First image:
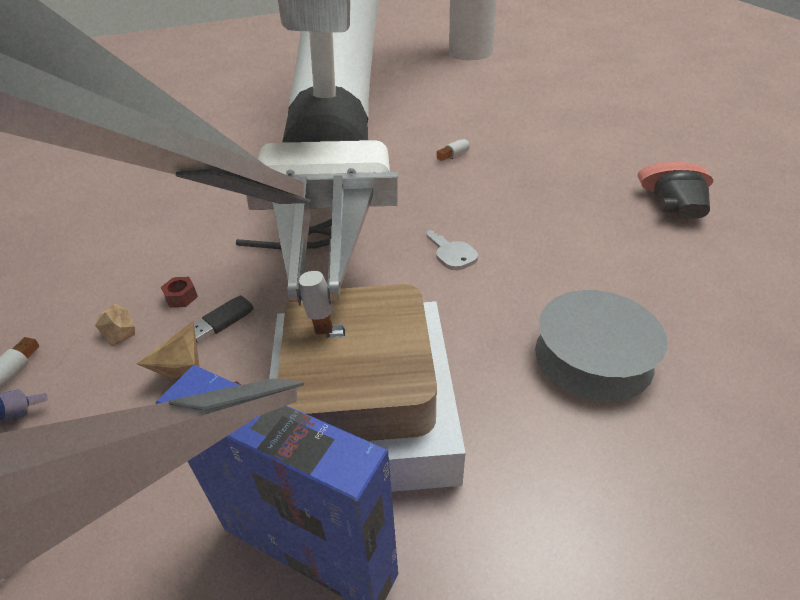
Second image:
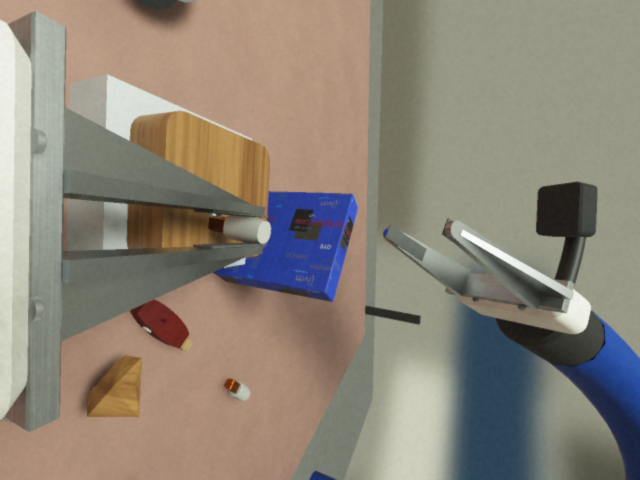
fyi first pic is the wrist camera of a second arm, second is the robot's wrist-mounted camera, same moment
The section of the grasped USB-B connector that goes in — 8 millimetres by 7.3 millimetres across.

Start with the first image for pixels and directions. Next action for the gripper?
Swing the grasped USB-B connector's tail end 4° right, pivoting on its leading end. Shift the grasped USB-B connector 5 mm right and 2 mm toward the camera. Then push it straight in.
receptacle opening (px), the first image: (336, 331)
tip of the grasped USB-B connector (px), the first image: (324, 328)
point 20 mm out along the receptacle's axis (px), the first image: (331, 300)
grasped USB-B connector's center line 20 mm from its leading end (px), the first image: (316, 298)
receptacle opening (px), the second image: (215, 212)
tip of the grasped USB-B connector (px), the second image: (213, 223)
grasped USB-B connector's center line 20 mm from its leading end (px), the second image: (244, 228)
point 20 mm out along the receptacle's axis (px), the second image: (246, 214)
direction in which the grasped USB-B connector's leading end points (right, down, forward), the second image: [-0.89, -0.16, 0.42]
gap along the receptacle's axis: 0 mm
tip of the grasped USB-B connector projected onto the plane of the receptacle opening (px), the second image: (212, 223)
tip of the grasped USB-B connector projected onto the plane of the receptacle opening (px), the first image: (324, 329)
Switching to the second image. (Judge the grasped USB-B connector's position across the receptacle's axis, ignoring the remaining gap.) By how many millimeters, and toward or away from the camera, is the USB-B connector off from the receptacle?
2 mm toward the camera.
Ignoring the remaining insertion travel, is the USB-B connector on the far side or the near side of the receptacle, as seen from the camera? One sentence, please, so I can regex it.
It is on the near side.
